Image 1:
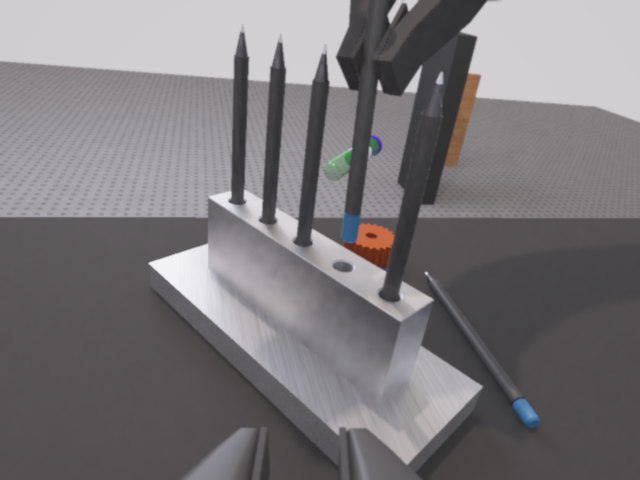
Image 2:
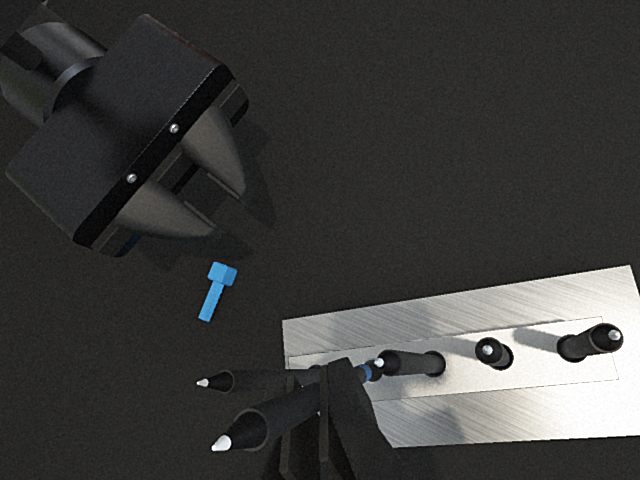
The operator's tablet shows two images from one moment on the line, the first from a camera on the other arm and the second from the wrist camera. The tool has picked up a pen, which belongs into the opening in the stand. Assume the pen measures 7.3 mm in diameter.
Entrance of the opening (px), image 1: (343, 265)
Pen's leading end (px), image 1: (348, 240)
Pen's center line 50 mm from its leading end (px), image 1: (363, 125)
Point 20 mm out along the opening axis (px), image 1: (349, 227)
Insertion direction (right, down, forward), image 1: [-0.12, 0.86, 0.49]
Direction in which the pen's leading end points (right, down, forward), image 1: [-0.09, 0.92, 0.37]
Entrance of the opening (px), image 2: (372, 370)
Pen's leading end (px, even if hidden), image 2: (363, 372)
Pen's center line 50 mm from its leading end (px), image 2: (336, 386)
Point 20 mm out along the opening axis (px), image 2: (358, 371)
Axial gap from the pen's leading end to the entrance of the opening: 13.1 mm
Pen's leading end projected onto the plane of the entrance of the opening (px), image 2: (371, 372)
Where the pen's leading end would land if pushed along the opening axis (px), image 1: (344, 265)

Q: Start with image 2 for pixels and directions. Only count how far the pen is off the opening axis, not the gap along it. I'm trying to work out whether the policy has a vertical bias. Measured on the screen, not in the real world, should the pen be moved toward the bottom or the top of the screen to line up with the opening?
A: Top

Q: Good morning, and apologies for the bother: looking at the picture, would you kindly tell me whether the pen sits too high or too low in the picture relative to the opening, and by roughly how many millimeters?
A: Too low, by 0.8 mm

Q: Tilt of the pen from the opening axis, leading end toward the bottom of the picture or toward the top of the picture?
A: Up

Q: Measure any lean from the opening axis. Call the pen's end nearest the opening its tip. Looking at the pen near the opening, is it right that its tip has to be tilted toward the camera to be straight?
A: Yes

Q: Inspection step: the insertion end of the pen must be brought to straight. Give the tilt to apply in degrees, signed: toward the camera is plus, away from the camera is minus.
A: 7°

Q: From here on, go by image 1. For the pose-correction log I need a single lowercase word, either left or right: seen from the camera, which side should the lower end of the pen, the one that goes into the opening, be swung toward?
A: left

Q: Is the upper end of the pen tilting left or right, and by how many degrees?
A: Left, 2 degrees
